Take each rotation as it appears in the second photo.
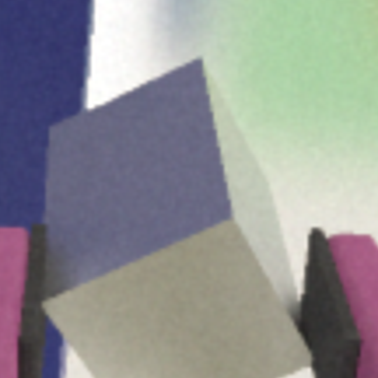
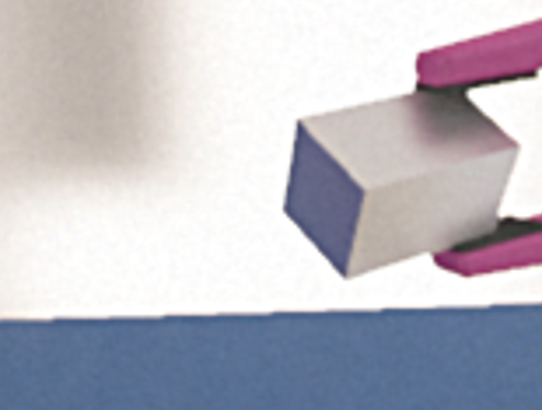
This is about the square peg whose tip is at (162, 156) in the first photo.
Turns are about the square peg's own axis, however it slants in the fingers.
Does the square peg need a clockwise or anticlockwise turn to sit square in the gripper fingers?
Anticlockwise

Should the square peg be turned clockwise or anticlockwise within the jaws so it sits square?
Anticlockwise
